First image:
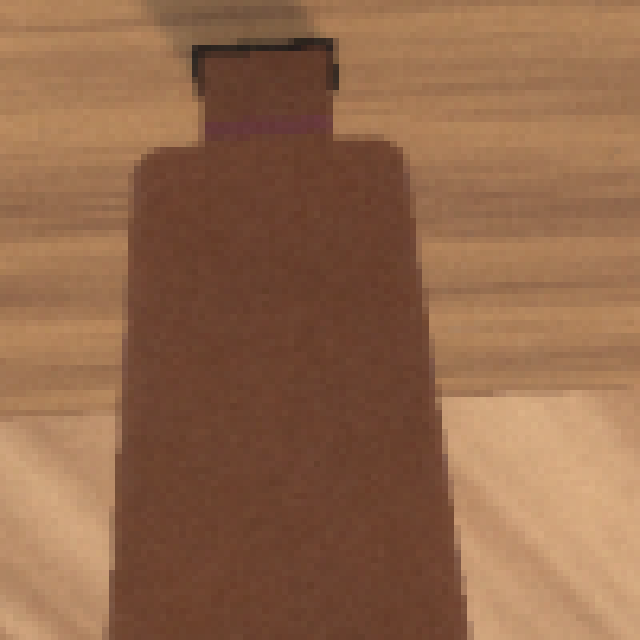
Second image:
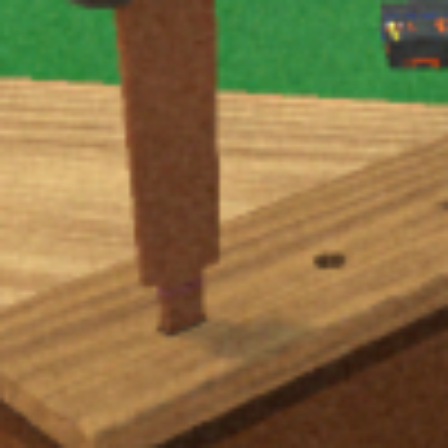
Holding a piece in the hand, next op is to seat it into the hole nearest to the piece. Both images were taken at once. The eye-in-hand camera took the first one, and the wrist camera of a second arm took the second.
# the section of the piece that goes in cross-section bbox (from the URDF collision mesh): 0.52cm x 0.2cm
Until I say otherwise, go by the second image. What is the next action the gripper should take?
It's lined up and straight, so push it straight in.
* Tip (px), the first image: (265, 70)
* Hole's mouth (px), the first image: (265, 68)
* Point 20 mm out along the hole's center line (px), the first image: (278, 404)
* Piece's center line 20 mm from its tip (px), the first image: (278, 407)
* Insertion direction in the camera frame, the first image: [0.04, -0.53, 0.85]
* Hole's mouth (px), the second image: (182, 324)
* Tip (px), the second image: (182, 323)
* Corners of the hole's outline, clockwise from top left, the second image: (155, 329), (195, 312), (209, 320), (169, 337)
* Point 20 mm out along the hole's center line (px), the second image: (174, 163)
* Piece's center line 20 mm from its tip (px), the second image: (174, 162)
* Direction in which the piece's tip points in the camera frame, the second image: [0.07, 0.82, 0.57]
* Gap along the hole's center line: 0.02 cm
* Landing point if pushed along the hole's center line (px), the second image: (182, 324)
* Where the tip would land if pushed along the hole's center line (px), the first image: (265, 68)
